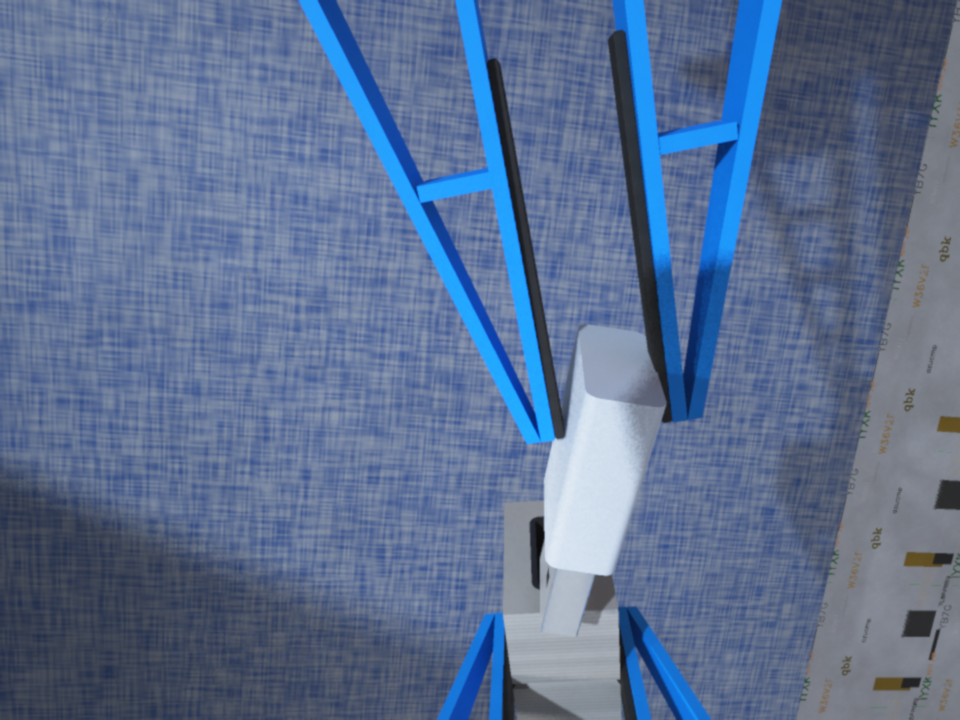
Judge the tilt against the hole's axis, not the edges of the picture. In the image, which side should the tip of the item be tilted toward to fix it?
Right

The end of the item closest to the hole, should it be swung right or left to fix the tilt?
It should be swung right.

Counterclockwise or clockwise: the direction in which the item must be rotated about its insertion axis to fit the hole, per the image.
counterclockwise

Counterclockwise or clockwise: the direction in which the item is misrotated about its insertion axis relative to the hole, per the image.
clockwise

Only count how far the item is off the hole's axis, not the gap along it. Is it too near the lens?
Yes

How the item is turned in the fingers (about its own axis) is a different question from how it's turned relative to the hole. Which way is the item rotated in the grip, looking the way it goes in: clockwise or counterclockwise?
clockwise
